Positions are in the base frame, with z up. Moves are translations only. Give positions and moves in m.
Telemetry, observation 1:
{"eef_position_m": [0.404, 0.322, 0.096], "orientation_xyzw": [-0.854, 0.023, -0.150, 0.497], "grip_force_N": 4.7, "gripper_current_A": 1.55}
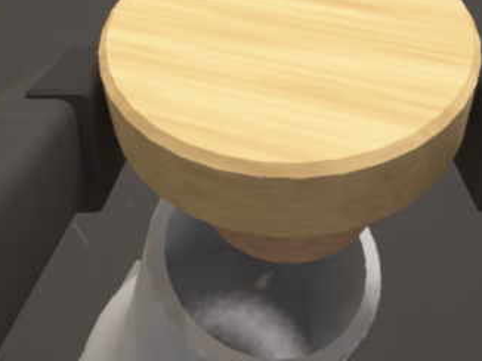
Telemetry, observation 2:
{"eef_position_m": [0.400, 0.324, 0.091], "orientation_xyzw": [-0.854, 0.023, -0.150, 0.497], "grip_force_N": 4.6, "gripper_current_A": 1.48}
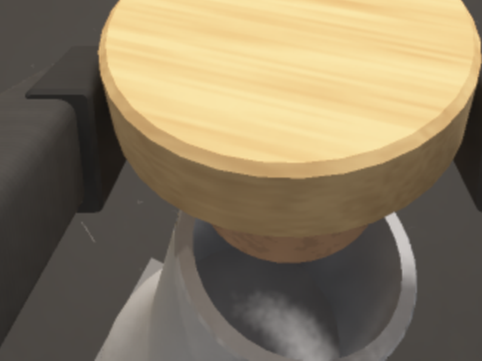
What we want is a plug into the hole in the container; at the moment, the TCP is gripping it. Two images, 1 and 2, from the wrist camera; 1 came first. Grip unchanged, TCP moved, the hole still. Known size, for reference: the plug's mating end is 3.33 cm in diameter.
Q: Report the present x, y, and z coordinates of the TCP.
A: [0.400, 0.324, 0.091]
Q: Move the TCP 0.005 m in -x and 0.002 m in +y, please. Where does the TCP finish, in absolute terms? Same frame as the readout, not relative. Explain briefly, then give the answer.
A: Now at [0.400, 0.324, 0.091]
Move by [-0.005, 0.002, 0.000]
x: 0.400 - 0.005 = 0.395
y: 0.324 + 0.002 = 0.326
z: 0.091 + 0.000 = 0.091
Final answer: [0.395, 0.326, 0.091]
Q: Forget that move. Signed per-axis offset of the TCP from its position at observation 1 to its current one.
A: [-0.004, 0.002, -0.005]
